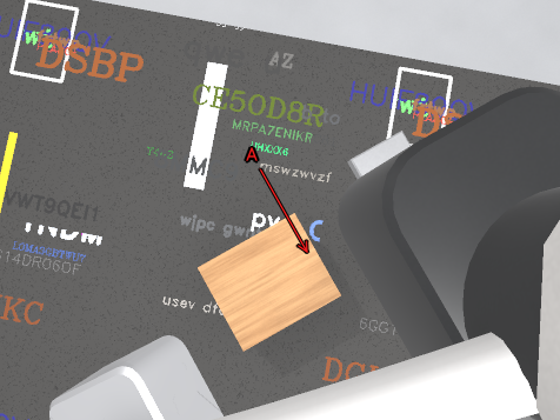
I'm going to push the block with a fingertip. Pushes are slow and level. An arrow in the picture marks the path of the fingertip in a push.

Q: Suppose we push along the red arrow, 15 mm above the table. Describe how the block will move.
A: It slides, and turns clockwise by about 35° (seen from above).
